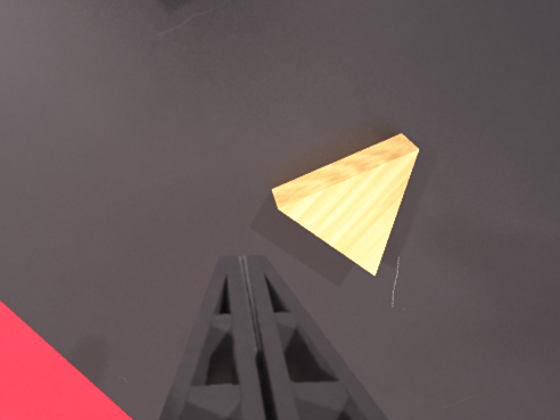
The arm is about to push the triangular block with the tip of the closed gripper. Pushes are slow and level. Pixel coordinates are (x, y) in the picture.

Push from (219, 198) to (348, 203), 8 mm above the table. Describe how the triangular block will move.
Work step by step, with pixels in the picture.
In the picture, it goes mostly right.
The center of mass is at (350, 203).
The push's line passes through the center of mass.
Pushing right, through the center of mass, slides it with almost no turn.
Answer: It slides along with almost no turn.
